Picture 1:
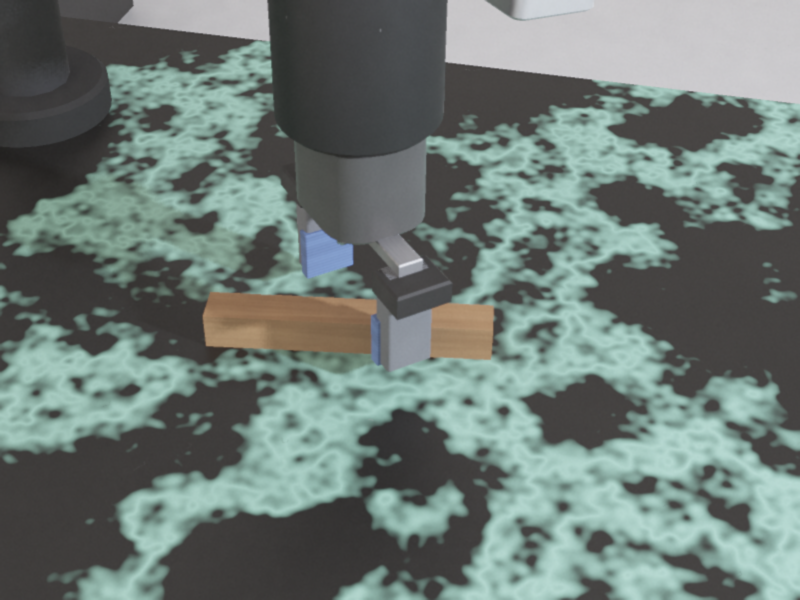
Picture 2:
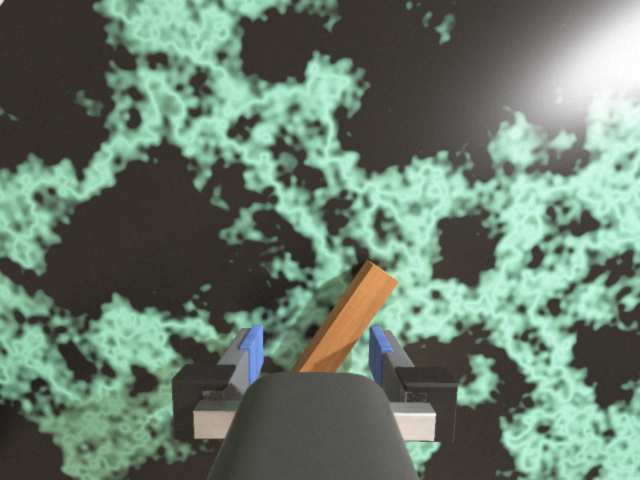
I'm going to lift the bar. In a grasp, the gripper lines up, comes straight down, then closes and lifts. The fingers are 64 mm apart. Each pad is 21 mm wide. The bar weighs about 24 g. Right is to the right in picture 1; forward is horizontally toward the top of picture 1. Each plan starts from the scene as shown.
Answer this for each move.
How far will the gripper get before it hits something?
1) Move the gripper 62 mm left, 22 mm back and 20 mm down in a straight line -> About 40 mm
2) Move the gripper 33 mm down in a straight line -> About 12 mm
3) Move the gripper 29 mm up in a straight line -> All the way
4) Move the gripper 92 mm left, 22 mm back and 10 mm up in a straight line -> All the way
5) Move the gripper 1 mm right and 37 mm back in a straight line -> About 21 mm
